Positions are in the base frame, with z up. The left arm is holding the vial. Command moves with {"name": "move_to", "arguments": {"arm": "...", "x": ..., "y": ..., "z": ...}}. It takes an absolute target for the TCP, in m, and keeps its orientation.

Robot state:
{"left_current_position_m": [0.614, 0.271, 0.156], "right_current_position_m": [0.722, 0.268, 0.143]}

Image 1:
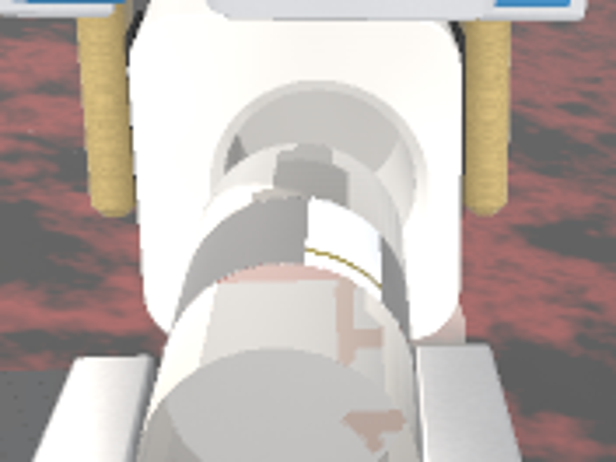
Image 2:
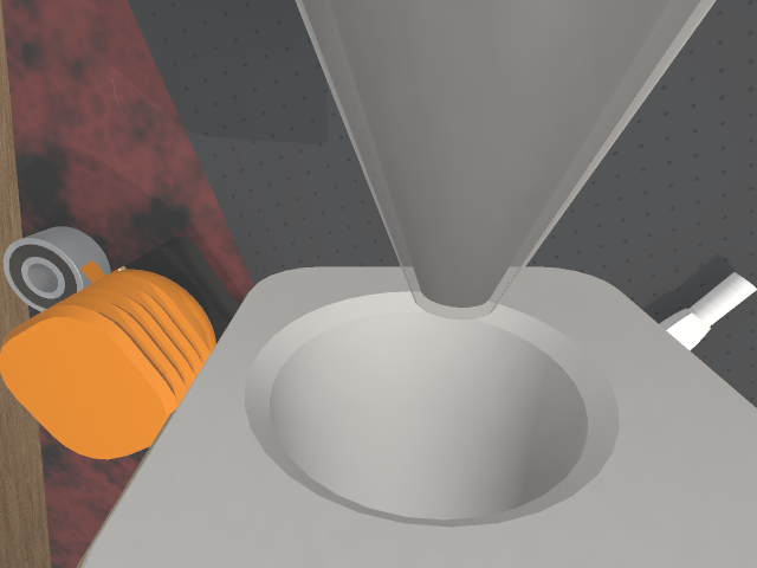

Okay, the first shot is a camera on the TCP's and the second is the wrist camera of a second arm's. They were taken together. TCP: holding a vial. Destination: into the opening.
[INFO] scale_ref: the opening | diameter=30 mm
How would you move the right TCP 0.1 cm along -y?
{"name": "move_to", "arguments": {"arm": "right", "x": 0.722, "y": 0.267, "z": 0.143}}
